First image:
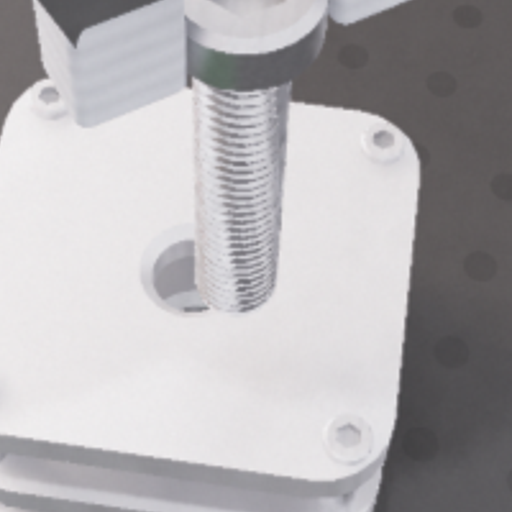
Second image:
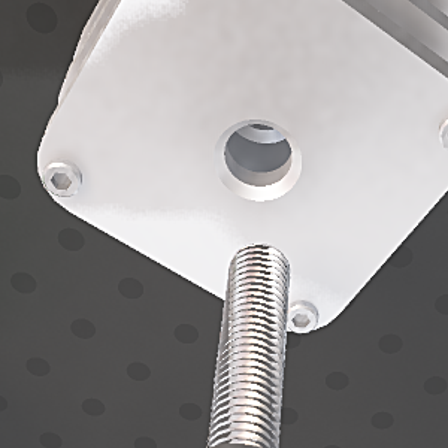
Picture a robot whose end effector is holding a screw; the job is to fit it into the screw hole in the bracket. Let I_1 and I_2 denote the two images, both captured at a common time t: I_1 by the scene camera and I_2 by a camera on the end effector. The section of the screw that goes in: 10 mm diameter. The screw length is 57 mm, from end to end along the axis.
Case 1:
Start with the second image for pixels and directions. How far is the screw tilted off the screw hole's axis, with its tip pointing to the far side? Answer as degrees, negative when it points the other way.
0
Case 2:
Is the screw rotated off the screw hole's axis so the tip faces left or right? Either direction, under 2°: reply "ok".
ok
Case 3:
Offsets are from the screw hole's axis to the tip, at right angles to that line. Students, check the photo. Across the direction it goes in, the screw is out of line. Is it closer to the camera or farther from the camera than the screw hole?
Farther
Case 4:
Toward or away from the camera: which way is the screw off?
Away from the camera
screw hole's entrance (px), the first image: (193,269)
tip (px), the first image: (236,282)
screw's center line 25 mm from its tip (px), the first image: (239,170)
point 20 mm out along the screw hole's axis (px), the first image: (191,188)
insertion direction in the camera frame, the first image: [-0.02, 0.58, 0.81]
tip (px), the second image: (259,268)
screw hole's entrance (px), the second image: (257,161)
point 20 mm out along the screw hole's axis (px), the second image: (250,228)
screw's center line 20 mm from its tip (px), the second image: (252,344)
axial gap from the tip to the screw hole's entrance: 13.9 mm
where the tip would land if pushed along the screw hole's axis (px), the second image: (264,221)
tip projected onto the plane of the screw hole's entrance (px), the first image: (235,335)
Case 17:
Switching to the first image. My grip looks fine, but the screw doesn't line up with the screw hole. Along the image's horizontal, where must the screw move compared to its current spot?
To the left of it.
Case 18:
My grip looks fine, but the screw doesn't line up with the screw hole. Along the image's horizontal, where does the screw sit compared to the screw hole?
To the right of it.
